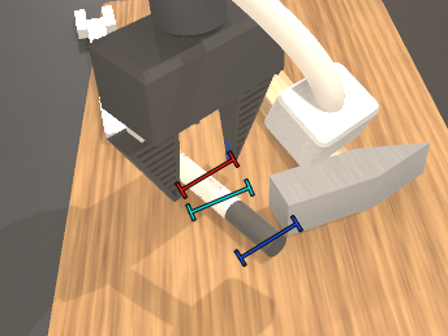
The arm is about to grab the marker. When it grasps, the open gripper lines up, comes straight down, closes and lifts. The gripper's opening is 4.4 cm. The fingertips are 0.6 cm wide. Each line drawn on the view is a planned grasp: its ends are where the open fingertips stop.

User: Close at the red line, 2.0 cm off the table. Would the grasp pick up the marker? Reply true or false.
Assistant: false
